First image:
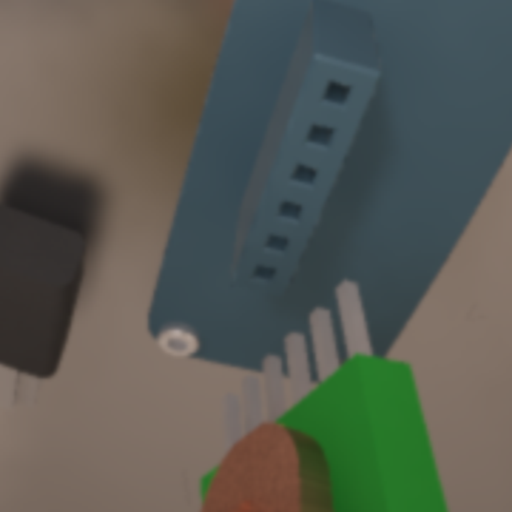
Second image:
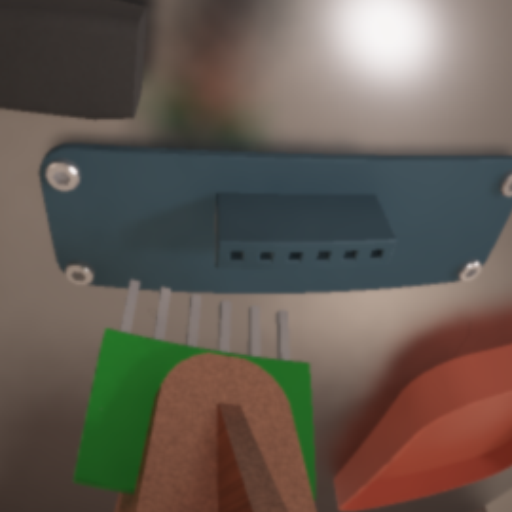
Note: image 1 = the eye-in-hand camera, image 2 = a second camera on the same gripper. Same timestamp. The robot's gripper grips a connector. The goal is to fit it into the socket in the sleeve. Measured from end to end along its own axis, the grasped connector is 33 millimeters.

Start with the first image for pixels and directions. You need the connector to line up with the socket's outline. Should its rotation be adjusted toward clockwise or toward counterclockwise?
It should be adjusted toward counterclockwise.
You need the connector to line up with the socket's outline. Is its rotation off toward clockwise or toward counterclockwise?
It's off toward clockwise.
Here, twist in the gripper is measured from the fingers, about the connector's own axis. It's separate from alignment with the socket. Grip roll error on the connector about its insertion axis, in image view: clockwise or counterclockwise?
counterclockwise
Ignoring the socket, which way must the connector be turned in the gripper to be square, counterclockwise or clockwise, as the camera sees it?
It must be turned clockwise in the gripper.
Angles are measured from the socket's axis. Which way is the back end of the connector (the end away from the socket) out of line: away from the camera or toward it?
Away from the camera
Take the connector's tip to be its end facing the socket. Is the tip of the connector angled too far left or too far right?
Too far left
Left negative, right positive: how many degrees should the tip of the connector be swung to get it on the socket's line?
7°
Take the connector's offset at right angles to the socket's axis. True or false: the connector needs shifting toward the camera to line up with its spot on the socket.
True
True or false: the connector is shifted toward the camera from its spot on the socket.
False
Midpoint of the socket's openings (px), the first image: (297, 194)
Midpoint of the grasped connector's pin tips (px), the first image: (282, 348)
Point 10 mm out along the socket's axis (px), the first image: (295, 263)
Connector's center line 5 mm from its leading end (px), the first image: (287, 386)
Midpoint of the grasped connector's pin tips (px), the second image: (210, 299)
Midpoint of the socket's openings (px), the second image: (309, 257)
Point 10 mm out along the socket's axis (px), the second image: (319, 301)
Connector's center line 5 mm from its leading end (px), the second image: (208, 326)
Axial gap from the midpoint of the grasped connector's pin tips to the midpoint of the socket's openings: 6.8 mm
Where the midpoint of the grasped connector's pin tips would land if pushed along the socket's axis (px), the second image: (210, 270)
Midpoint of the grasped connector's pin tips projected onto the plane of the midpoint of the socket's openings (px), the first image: (284, 304)
